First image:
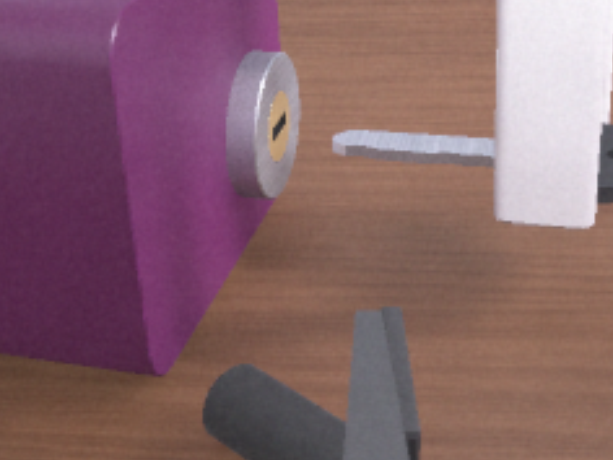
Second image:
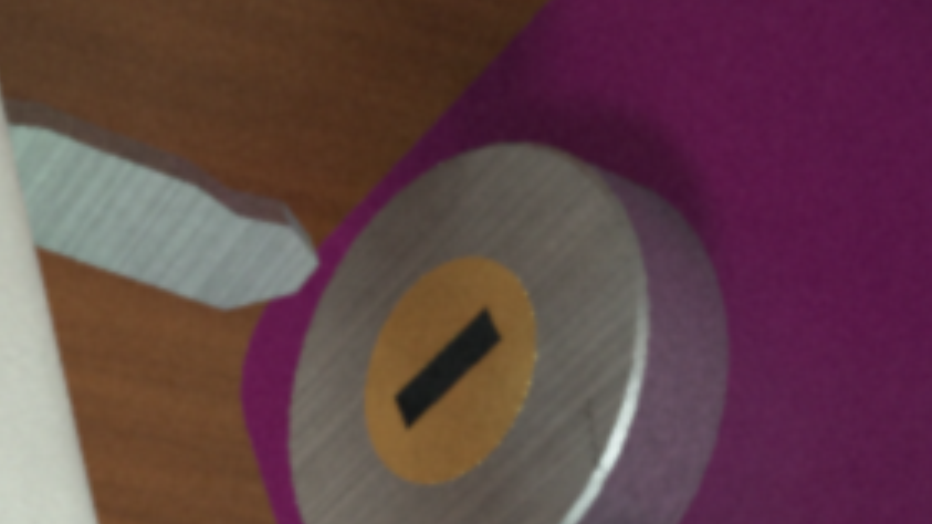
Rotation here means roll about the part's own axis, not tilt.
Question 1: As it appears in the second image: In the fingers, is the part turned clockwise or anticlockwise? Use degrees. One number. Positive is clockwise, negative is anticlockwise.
0.0
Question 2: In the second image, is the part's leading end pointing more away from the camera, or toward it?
Away
